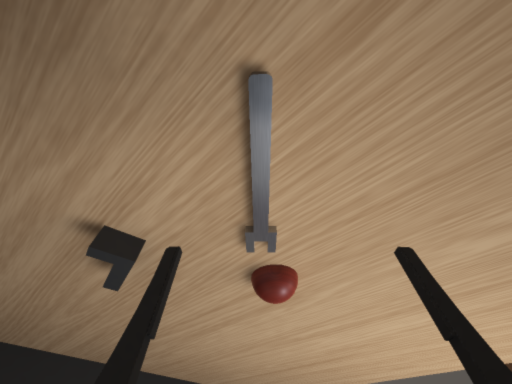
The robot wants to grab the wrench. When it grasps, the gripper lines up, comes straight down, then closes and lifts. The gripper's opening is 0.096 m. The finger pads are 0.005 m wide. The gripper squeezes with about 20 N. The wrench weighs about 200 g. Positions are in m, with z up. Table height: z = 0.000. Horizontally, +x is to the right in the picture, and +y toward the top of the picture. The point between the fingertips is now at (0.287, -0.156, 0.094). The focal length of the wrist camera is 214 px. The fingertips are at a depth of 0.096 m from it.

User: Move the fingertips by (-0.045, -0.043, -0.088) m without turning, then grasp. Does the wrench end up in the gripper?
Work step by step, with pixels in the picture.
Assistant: Open fingertips: (169, 196) and (276, 195)
Their height above the table: 0.005 m
Way in: clear.
The fingers overlap it by 0.003 m from their tips.
Width at the pads: 0.014 m
Once gripped, the pads press on it head-on.
Weight: about 200 g
Center of mass: (260, 194), 0.001 m horizontally from the middle of where it's gripped
The pads can hold that.
Answer: Yes
